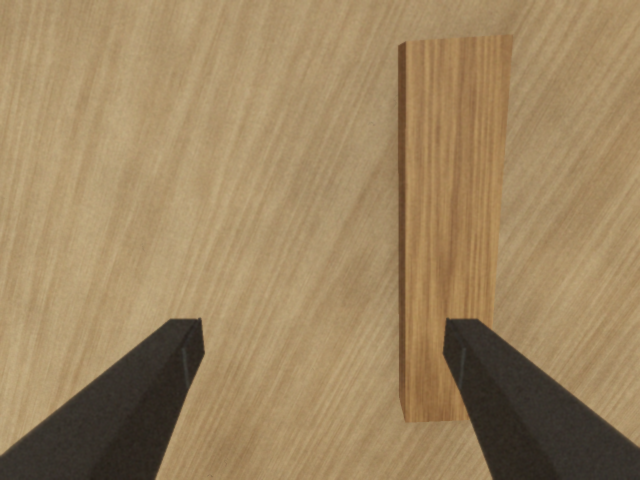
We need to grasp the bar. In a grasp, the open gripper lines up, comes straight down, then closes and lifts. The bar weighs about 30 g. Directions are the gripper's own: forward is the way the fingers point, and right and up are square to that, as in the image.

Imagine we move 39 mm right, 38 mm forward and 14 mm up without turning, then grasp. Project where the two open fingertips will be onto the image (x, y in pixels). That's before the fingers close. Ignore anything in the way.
(347, 239) and (538, 239)

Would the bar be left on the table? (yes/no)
no

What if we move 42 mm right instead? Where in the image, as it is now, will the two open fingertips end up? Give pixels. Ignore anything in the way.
(364, 335) and (606, 336)
